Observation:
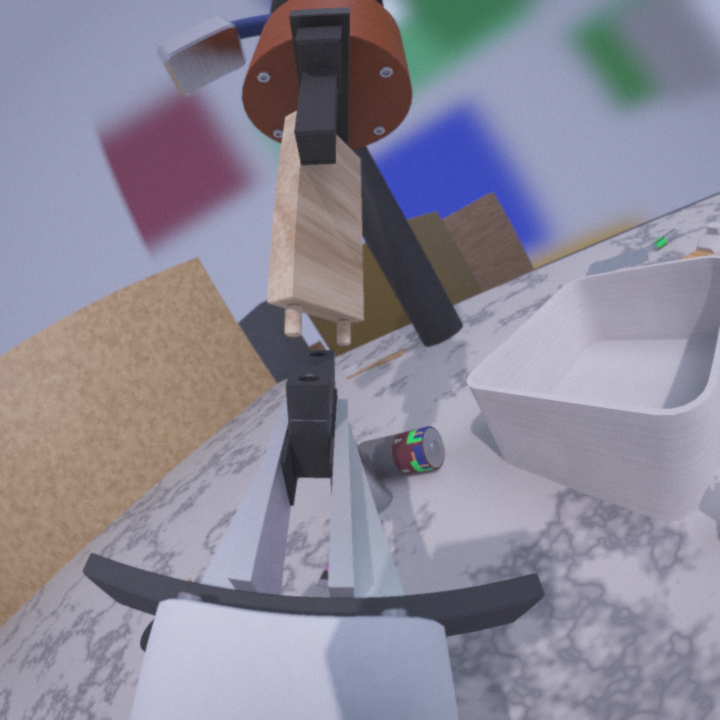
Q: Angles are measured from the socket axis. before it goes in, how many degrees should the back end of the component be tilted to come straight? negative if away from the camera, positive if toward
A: +20°
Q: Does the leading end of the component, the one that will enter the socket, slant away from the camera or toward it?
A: toward
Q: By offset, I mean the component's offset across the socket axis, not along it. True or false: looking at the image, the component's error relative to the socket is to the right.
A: True
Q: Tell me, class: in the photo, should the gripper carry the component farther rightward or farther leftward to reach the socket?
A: It should carry it farther leftward.
